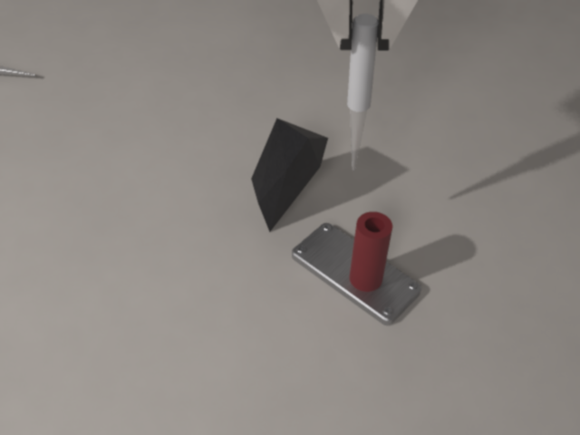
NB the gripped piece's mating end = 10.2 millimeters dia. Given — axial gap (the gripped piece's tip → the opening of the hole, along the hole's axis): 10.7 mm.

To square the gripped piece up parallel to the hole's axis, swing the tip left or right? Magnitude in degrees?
left, 2 degrees
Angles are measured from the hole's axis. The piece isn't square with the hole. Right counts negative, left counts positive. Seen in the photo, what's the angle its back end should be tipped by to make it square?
-2°
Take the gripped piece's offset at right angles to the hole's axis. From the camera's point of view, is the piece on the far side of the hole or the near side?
The far side
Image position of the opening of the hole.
(374, 224)
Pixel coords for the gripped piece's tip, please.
(353, 169)
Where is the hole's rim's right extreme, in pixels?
(384, 226)
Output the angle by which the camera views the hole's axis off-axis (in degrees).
42 degrees
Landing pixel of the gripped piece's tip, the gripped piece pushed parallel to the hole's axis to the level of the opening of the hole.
(352, 181)
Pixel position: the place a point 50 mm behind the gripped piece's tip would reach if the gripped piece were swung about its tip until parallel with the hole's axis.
(361, 105)
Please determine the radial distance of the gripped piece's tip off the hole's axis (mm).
37.4 mm
